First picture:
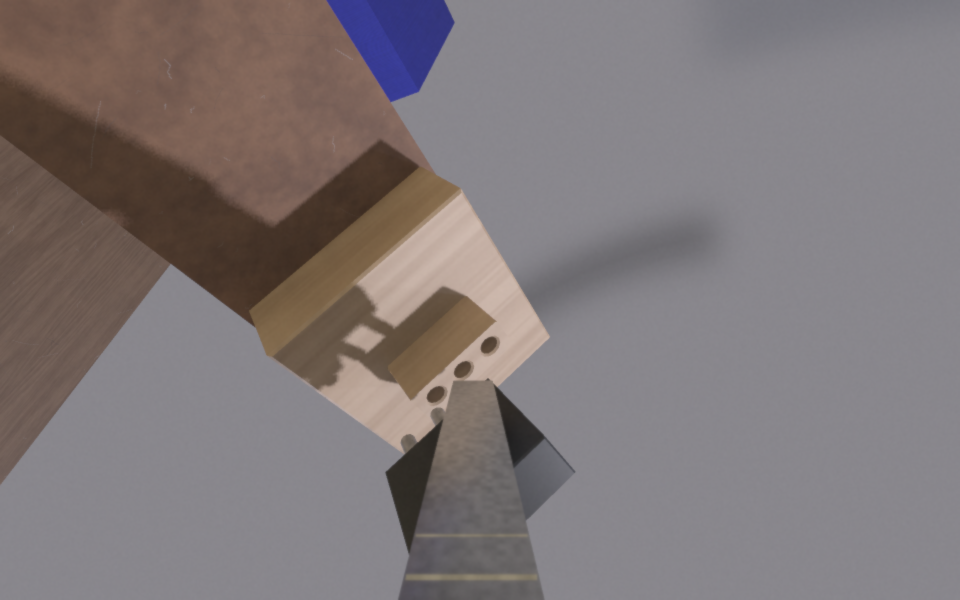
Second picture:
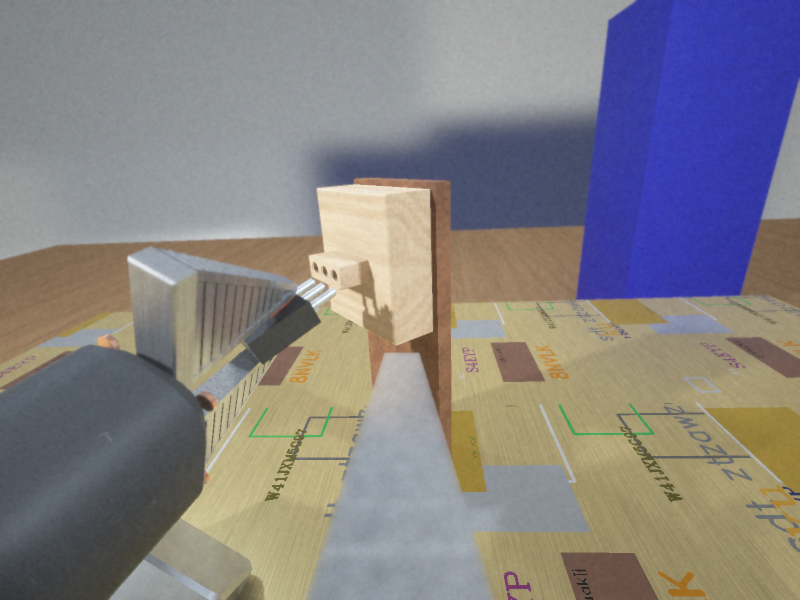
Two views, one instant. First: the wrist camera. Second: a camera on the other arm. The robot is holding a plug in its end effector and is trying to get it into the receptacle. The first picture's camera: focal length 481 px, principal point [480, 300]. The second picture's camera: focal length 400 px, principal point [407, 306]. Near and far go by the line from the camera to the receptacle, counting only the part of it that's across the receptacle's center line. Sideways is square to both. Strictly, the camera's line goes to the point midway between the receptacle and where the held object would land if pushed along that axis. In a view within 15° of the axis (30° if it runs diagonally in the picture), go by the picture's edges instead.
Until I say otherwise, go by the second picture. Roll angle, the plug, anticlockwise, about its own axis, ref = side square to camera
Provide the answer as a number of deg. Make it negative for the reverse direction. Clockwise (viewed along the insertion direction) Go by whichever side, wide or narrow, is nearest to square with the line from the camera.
-26

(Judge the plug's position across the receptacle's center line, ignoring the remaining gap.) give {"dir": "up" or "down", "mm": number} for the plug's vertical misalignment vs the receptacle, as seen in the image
{"dir": "down", "mm": 5.2}

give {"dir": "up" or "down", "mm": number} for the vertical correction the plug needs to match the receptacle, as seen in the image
{"dir": "up", "mm": 5.2}

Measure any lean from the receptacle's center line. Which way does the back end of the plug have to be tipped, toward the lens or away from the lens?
Toward the lens

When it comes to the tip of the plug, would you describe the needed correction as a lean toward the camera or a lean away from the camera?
Away

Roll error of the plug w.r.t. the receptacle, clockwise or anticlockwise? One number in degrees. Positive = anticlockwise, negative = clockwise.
0

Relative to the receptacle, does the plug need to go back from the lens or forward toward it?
Back from the lens, 8.8 mm.

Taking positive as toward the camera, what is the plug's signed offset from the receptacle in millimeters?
+8.8 mm

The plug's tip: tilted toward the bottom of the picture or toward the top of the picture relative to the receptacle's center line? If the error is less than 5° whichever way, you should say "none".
Up

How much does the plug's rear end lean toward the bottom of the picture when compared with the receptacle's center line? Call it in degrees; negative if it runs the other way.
+20

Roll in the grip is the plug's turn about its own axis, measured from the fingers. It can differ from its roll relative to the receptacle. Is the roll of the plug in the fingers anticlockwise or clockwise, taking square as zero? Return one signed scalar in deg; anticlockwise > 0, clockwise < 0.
+29
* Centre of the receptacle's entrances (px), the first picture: [463, 370]
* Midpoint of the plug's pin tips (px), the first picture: [437, 414]
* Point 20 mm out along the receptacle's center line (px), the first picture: [516, 428]
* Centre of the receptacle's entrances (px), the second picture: [324, 272]
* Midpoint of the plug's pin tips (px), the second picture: [323, 286]
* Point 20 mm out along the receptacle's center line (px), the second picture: [274, 283]
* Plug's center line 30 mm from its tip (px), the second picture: [252, 335]
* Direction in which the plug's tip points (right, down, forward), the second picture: [0.71, -0.57, 0.41]
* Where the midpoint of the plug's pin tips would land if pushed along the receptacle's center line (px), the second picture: [337, 282]
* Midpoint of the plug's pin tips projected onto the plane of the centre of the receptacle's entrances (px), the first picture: [424, 397]
